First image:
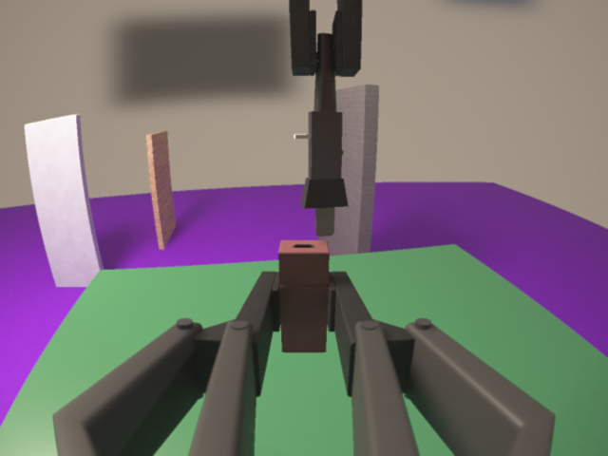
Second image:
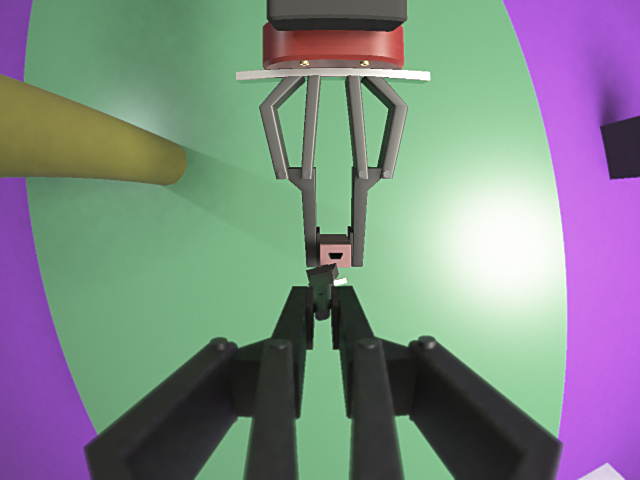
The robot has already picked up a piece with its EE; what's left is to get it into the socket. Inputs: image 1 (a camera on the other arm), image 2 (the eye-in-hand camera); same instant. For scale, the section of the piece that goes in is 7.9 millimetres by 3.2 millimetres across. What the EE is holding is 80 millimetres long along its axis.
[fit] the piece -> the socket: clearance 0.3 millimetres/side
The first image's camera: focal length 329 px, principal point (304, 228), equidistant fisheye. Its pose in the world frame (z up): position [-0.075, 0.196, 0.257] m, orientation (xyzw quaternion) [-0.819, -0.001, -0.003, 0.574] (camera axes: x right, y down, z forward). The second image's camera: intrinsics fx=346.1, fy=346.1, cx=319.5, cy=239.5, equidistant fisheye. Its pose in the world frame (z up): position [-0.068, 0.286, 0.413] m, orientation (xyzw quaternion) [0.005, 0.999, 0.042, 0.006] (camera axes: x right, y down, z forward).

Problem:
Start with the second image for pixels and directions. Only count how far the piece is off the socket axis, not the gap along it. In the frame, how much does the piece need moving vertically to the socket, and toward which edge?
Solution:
6.4 mm, toward the top edge
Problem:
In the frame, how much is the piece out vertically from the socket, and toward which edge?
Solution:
6.4 mm, toward the bottom edge
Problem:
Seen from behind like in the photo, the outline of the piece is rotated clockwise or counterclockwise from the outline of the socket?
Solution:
counterclockwise
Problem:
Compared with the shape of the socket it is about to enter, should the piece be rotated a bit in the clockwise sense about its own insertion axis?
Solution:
Yes
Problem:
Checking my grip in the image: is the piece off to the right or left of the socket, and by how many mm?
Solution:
Left, 7.9 mm
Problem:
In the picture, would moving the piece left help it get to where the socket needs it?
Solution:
No
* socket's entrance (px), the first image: (303, 245)
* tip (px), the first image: (323, 235)
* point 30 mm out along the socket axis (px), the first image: (303, 167)
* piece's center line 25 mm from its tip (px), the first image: (324, 173)
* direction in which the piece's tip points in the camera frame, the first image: [0.00, 0.96, 0.28]
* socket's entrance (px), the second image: (335, 256)
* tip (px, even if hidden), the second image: (322, 267)
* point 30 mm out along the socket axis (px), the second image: (337, 267)
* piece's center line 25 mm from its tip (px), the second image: (322, 278)
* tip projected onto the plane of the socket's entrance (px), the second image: (322, 266)
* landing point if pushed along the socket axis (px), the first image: (323, 240)
